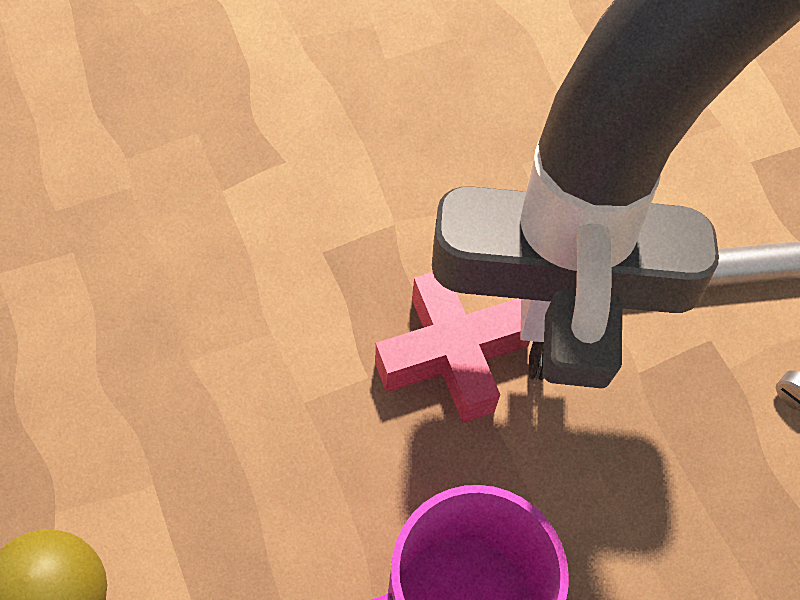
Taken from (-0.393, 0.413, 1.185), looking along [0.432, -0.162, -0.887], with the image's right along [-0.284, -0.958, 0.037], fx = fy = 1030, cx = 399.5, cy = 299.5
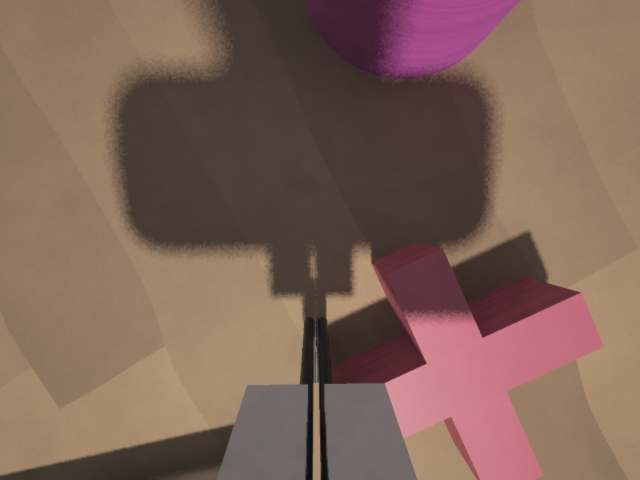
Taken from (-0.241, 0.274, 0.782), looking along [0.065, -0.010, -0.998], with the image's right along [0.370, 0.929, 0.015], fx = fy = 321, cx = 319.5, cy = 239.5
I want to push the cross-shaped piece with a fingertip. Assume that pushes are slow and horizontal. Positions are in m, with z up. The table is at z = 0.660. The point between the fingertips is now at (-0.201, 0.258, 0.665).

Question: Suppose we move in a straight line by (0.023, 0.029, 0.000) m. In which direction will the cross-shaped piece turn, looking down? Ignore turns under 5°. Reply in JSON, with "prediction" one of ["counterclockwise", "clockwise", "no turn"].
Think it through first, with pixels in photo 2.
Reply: The push goes from (315, 336) to (411, 364).
In photo 2, it goes mostly right.
The center of mass is at (449, 359). Projected to the push's height, it's at (440, 350).
The push's line passes below the center of mass.
Pushing right, below the center of mass, turns it counterclockwise.
Answer: {"prediction": "counterclockwise"}

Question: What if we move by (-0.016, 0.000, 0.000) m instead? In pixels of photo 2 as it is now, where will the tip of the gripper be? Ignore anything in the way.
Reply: (299, 297)

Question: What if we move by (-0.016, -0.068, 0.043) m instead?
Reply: (23, 446)

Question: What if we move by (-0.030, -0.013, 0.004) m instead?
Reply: (250, 275)
